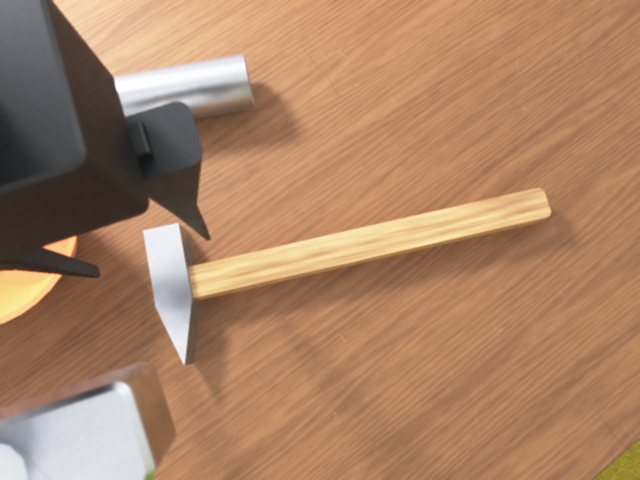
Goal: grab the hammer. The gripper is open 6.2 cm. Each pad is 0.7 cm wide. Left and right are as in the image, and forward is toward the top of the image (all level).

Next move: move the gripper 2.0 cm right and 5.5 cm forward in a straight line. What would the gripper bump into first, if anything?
Nothing
